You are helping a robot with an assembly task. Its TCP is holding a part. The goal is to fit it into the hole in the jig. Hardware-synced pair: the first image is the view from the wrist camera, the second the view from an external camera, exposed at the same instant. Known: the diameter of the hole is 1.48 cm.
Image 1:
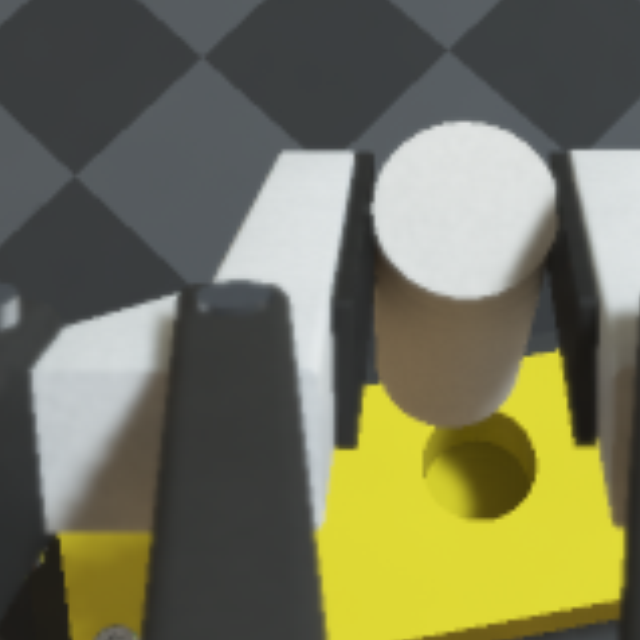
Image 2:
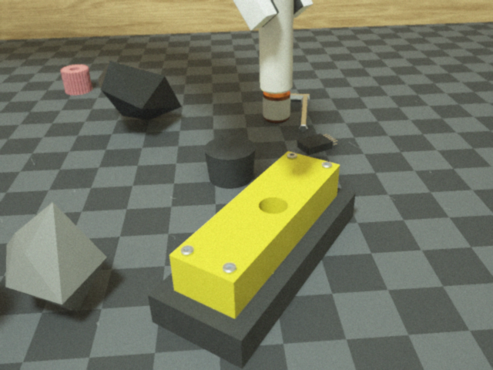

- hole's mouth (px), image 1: (479, 463)
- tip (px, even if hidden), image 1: (447, 359)
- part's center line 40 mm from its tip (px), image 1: (465, 215)
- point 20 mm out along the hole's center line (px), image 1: (482, 427)
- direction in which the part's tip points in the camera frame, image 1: [-0.02, 0.32, 0.95]
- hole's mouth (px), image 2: (273, 205)
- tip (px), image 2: (276, 88)
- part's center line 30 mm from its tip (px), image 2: (275, 17)
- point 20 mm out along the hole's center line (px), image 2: (273, 170)
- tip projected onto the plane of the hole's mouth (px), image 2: (274, 199)
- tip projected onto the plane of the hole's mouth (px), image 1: (446, 484)
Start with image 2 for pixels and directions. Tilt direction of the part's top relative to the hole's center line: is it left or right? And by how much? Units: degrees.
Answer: left, 1°
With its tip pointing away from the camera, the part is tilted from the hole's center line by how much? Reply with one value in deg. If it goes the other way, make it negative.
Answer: 1
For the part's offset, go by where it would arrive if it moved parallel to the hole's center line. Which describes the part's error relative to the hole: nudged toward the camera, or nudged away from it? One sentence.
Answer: It's nudged away from the camera.
